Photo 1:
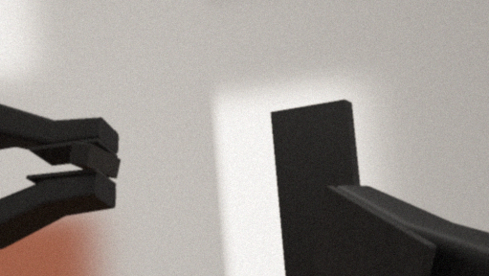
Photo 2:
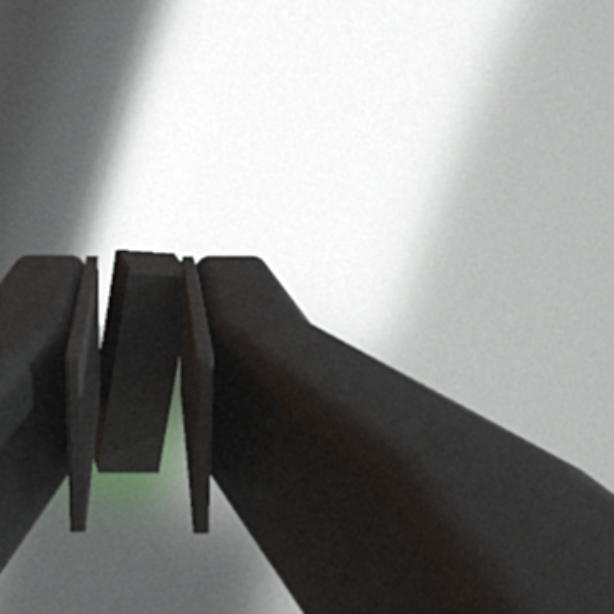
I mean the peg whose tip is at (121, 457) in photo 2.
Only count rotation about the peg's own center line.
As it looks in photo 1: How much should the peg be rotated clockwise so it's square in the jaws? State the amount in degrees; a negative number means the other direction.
-13
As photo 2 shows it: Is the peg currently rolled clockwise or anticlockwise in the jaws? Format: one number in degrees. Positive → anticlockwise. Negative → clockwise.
13
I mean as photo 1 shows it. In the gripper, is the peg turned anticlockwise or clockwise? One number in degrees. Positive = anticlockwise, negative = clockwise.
-13
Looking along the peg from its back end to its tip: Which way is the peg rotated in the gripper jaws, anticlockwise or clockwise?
anticlockwise
